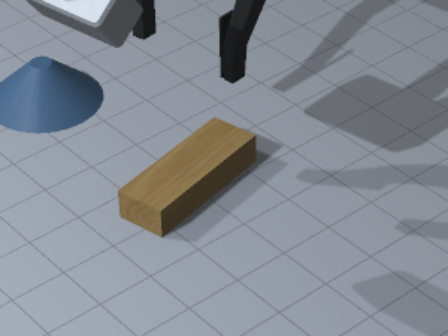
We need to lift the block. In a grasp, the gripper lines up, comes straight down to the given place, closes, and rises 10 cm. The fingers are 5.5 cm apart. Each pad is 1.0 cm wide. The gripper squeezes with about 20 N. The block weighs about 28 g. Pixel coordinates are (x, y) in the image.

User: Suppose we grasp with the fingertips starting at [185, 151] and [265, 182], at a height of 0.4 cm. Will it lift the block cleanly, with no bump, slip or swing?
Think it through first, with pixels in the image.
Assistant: Way in: clear.
The fingers overlap it by 1.5 cm from their tips.
Width at the pads: 3.1 cm
Once gripped, the pads press on it about 10° from head-on.
Weight: about 28 g
Center of mass: [189, 175], 2.3 cm horizontally from the middle of where it's gripped
The pads can hold that.
Answer: Yes.
